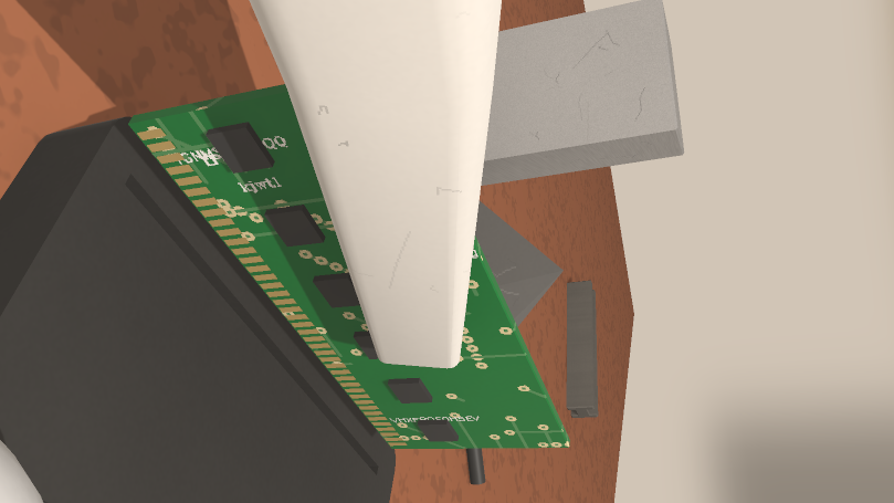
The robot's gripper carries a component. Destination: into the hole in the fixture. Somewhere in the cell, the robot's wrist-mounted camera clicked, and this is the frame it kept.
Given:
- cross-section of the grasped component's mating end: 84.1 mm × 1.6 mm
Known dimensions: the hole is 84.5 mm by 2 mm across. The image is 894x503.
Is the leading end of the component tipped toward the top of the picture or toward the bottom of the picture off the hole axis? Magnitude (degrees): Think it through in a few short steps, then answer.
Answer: Leading end at [291, 321]
30 mm back along its center line: [471, 307]
If it were straight, that would be at [473, 303]
The difference has a component of 4.1 px toward the bottom of the picture
At about 6.97 px/mm, that's 4.1 / 6.97 = 0.6 mm
Its back end leans asin(0.6 / 30) = 1° that way, so its leading end points toward the top of the picture
Answer: up, 1°
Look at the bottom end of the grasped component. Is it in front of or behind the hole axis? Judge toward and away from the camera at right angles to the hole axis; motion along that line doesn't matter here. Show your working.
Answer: Leading end at [291, 321], hole at [281, 358]
Gap along the axis ≈ 5.7 mm
Pushed straight in, it lands at [260, 324]
Its miss has a component of 17.8 px toward the viewer
Scale that way ≈ 3.31 px/mm
Offset = 17.8 / 3.31 = 5.4 mm
Answer: in front
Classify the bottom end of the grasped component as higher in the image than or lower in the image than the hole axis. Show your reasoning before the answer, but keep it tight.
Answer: Leading end at [291, 321], hole at [281, 358]
Gap along the axis ≈ 5.7 mm
Pushed straight in, it lands at [260, 324]
Its miss has a component of 35.5 px toward the top of the picture
Scale that way ≈ 6.17 px/mm
Offset = 35.5 / 6.17 = 5.8 mm
Answer: higher
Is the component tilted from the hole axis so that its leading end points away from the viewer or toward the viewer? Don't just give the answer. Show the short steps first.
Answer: Leading end at [291, 321]
30 mm back along its center line: [471, 307]
If it were straight, that would be at [473, 303]
The difference has a component of 1.7 px toward the viewer
At about 2.05 px/mm, that's 1.7 / 2.05 = 0.8 mm
Its back end leans asin(0.8 / 30) = 2° that way, so its leading end points away from the viewer
Answer: away
